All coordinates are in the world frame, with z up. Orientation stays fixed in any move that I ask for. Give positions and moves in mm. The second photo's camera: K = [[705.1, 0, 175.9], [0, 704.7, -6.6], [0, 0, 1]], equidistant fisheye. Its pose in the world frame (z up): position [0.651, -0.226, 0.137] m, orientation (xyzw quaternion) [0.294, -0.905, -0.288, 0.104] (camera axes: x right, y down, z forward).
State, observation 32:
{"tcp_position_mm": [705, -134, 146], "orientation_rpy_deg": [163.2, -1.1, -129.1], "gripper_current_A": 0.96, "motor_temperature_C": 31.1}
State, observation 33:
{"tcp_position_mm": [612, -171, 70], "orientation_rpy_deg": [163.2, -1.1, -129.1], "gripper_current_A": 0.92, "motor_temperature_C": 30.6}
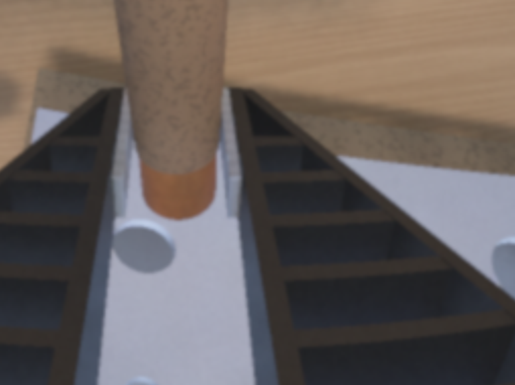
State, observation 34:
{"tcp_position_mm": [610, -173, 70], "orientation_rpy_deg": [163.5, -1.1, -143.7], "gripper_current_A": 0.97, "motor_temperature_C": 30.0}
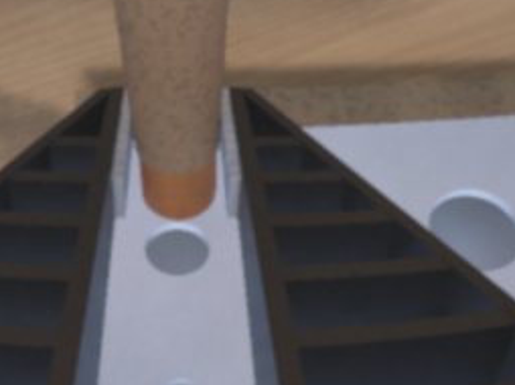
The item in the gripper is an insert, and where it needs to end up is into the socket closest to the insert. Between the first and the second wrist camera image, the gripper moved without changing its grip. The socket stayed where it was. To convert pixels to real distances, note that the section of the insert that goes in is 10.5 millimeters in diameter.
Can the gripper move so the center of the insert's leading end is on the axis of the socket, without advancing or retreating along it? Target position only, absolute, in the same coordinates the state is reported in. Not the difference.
[610, -173, 65]
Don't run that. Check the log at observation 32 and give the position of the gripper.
[705, -134, 146]
